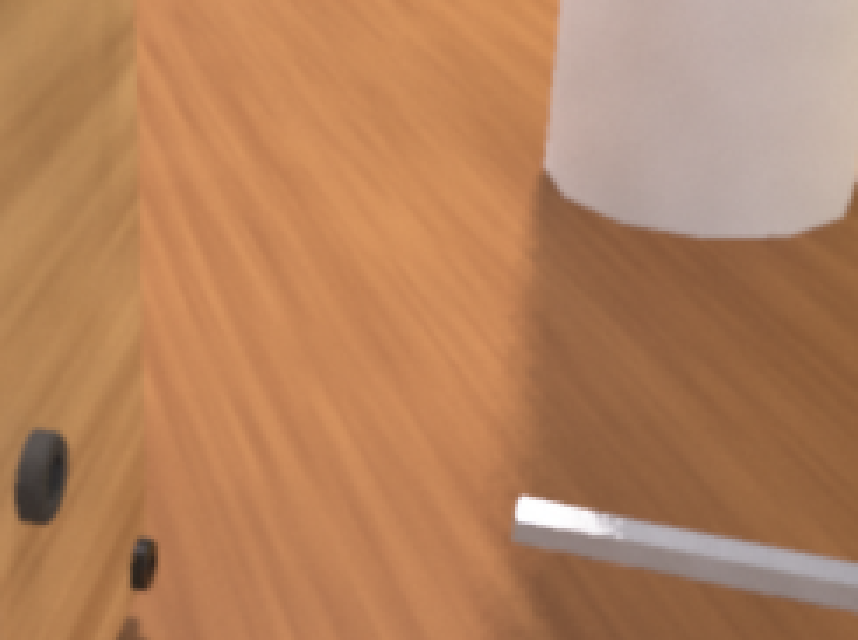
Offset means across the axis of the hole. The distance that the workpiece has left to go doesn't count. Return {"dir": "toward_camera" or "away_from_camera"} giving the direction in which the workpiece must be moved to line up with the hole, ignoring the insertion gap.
{"dir": "toward_camera"}

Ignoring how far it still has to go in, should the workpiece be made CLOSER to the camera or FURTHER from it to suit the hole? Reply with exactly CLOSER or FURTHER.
CLOSER

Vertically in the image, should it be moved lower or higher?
Lower

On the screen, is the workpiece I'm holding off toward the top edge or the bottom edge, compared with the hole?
top

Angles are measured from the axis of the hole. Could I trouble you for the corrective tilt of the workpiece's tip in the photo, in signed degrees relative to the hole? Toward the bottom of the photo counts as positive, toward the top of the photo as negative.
+3°
